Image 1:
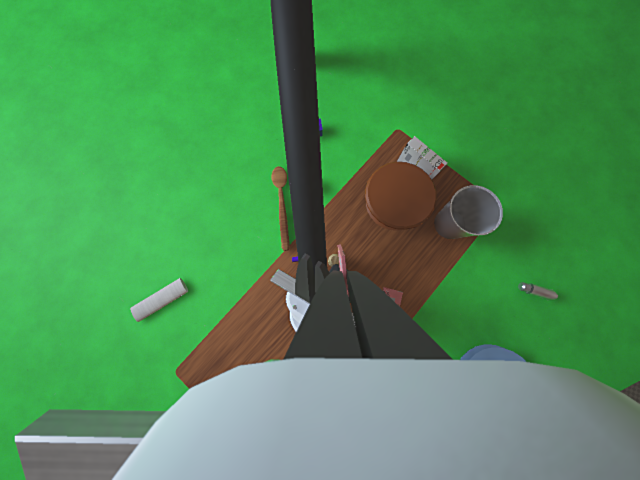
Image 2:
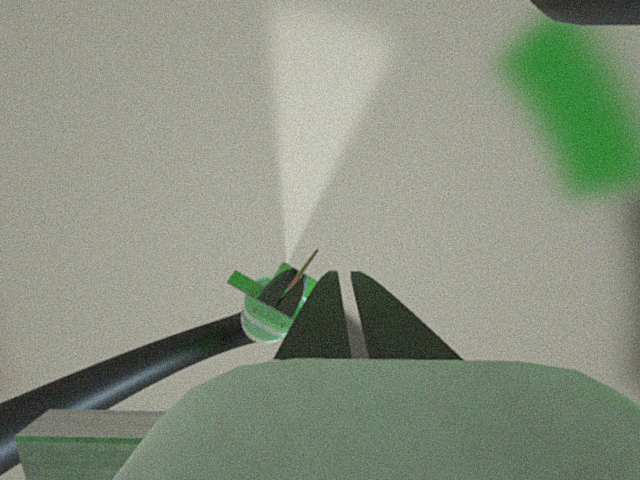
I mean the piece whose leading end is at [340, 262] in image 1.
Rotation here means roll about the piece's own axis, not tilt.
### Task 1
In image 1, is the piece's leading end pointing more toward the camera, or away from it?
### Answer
away

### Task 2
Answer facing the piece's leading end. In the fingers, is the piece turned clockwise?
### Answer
yes

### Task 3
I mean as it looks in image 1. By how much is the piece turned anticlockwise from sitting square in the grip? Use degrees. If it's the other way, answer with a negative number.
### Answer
5.8

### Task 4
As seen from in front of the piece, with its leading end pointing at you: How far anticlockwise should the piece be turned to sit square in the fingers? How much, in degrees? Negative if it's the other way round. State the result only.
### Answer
5.8

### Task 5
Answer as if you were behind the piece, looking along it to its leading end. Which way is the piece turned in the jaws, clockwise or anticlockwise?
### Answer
anticlockwise
